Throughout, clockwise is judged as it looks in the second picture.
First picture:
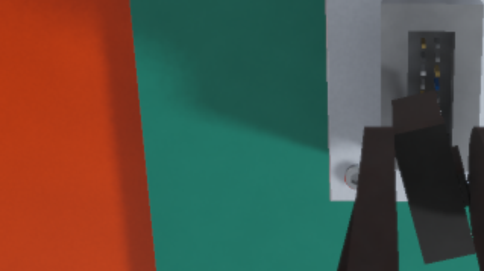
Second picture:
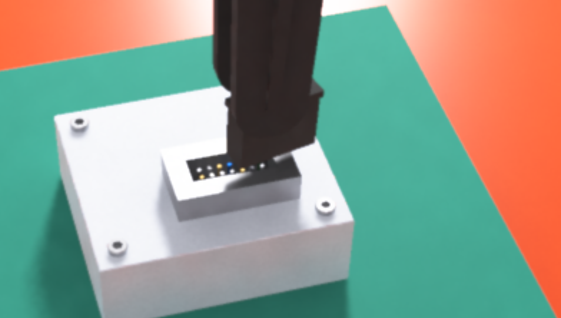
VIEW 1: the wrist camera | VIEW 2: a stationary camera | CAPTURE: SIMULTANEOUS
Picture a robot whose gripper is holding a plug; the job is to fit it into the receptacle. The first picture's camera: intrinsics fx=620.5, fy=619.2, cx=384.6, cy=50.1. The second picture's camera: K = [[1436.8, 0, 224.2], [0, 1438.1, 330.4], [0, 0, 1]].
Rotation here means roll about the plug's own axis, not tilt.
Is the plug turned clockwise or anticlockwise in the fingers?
Anticlockwise
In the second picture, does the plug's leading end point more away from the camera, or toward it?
Away
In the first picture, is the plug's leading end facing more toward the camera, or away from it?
Away
